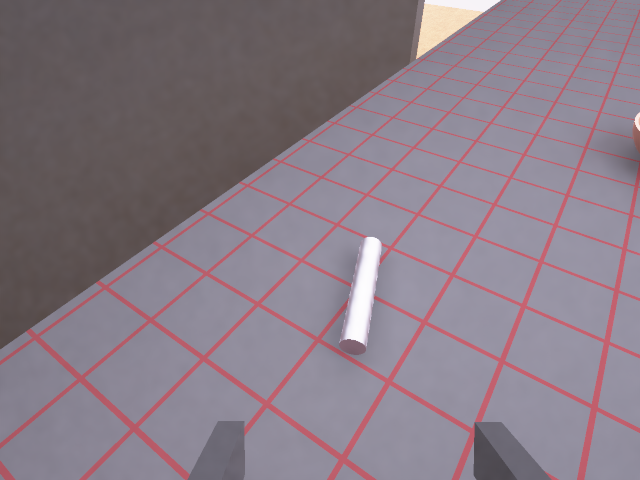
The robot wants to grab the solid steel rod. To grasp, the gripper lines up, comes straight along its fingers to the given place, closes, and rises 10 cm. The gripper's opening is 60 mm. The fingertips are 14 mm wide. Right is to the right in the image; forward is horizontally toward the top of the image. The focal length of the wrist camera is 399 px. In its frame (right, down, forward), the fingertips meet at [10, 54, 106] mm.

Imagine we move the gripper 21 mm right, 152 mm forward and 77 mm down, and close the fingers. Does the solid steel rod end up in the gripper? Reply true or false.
false

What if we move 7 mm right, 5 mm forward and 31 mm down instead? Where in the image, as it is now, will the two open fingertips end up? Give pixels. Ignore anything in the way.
[281, 464] and [464, 464]

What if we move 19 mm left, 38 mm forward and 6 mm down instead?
[206, 336] and [380, 336]

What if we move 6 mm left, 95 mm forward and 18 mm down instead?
[265, 247] and [393, 246]
